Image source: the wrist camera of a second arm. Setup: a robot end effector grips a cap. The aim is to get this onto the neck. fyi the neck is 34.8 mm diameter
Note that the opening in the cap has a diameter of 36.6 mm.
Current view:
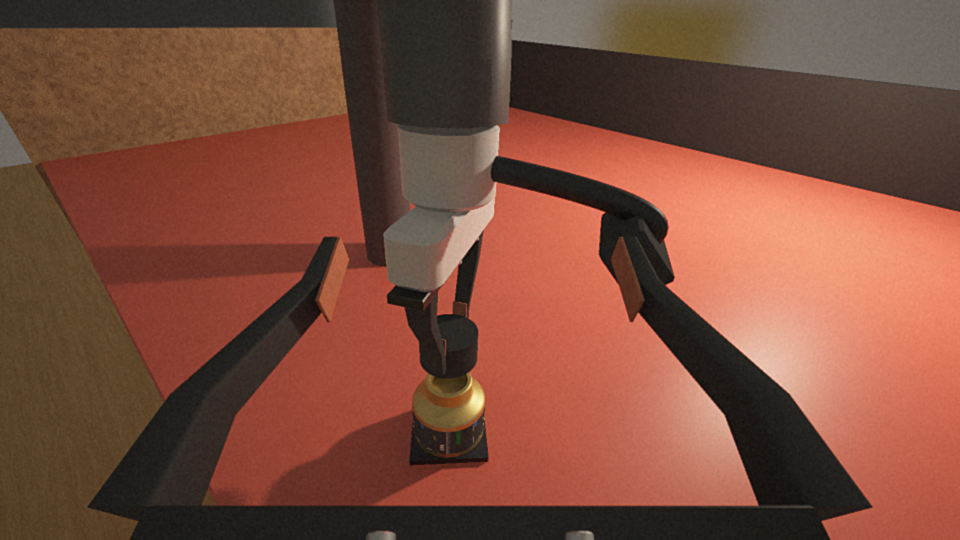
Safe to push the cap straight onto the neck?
Yes. It's lined up and straight, so slide it straight on.
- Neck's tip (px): (448, 379)
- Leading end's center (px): (448, 357)
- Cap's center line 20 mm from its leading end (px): (448, 335)
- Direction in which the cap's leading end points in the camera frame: [-0.04, 0.87, 0.49]
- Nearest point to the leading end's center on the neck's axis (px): (448, 357)
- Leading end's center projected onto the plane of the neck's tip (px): (448, 379)
